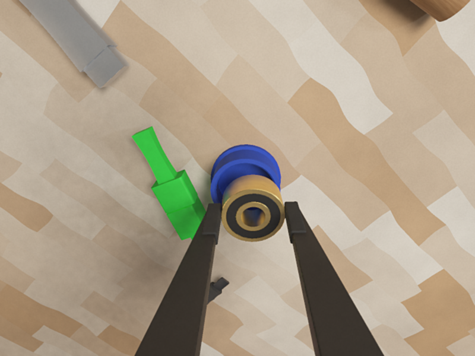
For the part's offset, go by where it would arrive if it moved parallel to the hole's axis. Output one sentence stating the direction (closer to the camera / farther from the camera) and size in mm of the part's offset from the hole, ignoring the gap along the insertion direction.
The part is 2.8 mm farther from the camera.
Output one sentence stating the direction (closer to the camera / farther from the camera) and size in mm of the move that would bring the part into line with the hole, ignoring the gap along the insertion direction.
Move it 2.8 mm closer to the camera.
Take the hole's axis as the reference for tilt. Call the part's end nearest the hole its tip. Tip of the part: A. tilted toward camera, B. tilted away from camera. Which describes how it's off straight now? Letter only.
A
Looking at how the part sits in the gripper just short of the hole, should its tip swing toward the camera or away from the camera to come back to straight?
Its tip should swing 4° away from the camera.
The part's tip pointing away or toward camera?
toward
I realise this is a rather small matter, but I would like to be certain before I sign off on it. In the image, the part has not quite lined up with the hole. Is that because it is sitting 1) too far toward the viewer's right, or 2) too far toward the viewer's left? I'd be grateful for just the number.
1
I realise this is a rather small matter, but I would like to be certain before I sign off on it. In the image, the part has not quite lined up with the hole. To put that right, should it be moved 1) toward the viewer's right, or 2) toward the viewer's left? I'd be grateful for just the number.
2
